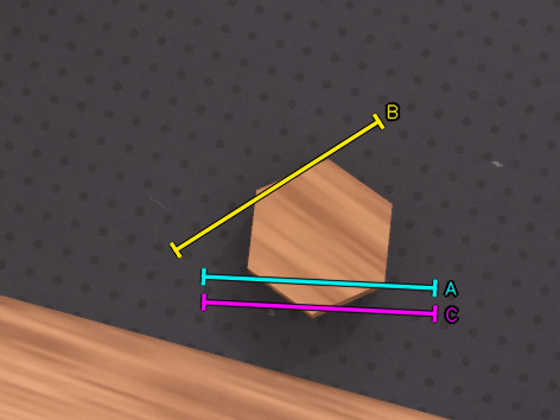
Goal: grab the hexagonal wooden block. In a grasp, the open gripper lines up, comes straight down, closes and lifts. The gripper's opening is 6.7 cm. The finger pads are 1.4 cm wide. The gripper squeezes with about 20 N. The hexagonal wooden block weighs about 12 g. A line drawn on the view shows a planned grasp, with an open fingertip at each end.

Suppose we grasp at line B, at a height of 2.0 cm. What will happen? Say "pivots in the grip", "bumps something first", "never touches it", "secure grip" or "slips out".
never touches it
